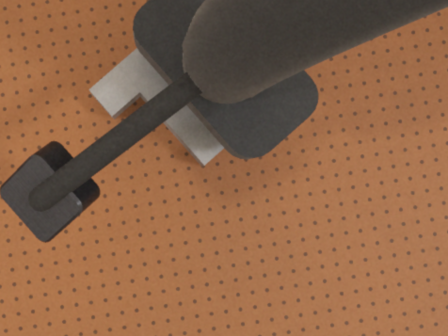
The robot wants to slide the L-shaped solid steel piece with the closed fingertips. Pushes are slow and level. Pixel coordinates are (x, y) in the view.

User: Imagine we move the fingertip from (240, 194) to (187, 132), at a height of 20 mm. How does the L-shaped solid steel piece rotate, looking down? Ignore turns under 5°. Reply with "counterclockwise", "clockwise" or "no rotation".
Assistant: no rotation
